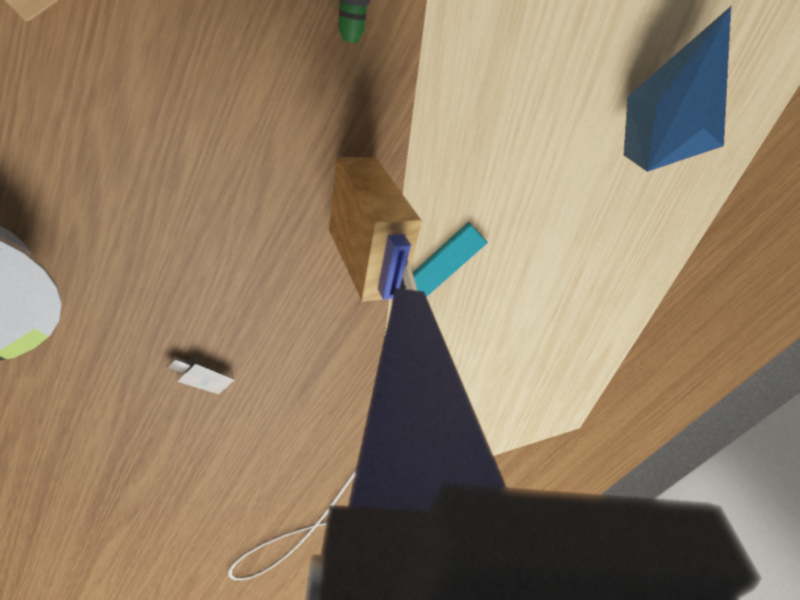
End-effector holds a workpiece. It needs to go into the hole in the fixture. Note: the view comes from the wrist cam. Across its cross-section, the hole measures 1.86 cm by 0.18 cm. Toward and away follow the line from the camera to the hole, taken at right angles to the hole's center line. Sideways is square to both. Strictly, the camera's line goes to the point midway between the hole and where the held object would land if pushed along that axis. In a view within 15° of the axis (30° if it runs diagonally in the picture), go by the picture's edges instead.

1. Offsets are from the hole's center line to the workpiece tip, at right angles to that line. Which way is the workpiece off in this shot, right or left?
It's off to the right.
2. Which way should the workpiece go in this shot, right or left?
It should go left.
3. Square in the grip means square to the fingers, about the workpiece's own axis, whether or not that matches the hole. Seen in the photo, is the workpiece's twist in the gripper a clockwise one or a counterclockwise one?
It's a counterclockwise twist.
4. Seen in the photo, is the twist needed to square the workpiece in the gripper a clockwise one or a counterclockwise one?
It's a clockwise twist.
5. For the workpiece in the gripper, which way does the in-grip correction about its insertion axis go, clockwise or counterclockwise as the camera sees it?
clockwise
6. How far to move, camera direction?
3 mm toward the camera.
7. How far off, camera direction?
3 mm too far from the camera.
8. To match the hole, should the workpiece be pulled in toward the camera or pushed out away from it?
Pulled in
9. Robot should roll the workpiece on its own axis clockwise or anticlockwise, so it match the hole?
clockwise
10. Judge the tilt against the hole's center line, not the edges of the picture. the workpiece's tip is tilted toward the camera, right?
no
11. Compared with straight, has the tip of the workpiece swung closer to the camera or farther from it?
farther
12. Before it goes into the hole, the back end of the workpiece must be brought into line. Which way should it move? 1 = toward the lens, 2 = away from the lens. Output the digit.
2
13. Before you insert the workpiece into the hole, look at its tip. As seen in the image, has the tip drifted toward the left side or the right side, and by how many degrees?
The right side, 25 degrees
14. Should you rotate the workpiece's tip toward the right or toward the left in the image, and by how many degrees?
Toward the left, 25°
